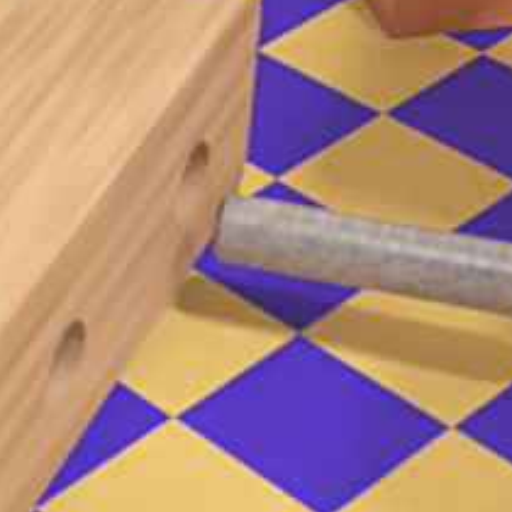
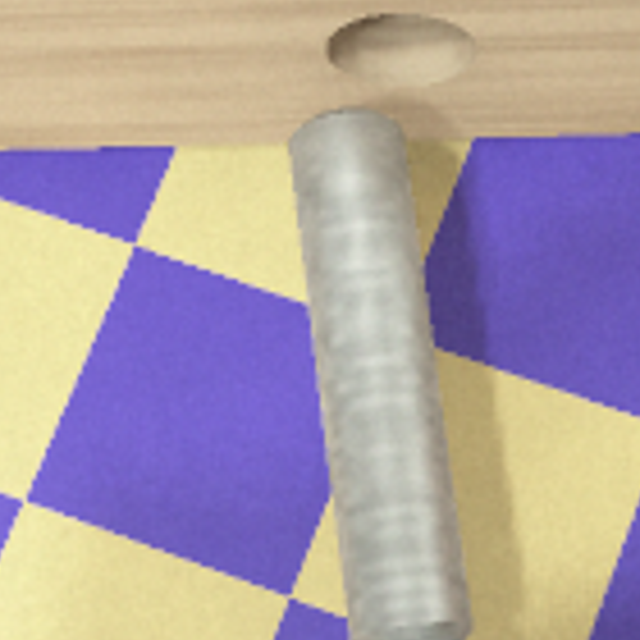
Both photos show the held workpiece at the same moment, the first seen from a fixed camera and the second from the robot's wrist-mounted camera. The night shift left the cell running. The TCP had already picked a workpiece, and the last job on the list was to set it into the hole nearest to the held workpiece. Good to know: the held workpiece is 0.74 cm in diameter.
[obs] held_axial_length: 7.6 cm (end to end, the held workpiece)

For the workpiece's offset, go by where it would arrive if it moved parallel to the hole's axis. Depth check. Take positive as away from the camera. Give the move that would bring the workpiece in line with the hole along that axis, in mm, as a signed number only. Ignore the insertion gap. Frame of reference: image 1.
+1.9
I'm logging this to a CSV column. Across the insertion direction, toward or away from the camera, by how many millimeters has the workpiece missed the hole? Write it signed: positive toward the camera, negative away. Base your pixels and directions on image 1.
1.9
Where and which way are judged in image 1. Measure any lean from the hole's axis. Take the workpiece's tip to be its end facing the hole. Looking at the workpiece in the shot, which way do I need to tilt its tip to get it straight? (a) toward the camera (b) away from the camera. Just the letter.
b
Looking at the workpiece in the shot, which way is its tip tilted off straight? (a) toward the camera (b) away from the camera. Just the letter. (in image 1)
a
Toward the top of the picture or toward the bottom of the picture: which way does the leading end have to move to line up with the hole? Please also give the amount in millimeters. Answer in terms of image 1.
up, 3.7 mm
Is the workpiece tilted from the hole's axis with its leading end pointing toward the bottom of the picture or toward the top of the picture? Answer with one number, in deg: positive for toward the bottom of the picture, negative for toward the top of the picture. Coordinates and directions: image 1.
6
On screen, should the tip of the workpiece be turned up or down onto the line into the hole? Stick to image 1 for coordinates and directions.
up
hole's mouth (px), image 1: [192, 182]
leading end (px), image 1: [218, 225]
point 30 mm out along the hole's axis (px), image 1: [471, 261]
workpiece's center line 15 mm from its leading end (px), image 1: [361, 252]
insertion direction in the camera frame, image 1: [-0.86, -0.26, 0.44]
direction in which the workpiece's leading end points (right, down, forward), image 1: [-0.92, -0.17, 0.36]
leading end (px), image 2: [344, 129]
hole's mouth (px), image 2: [401, 50]
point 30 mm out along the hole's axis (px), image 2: [398, 508]
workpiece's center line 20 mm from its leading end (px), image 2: [383, 424]
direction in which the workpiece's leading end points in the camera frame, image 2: [-0.14, -0.96, 0.24]
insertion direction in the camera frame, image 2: [0.00, -0.98, 0.22]
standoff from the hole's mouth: 4.5 mm
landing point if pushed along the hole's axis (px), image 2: [345, 64]
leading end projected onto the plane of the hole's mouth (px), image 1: [178, 214]
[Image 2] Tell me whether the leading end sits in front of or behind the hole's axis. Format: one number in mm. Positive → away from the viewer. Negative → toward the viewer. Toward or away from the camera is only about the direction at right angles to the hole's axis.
2.1
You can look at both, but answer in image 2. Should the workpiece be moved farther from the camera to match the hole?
No
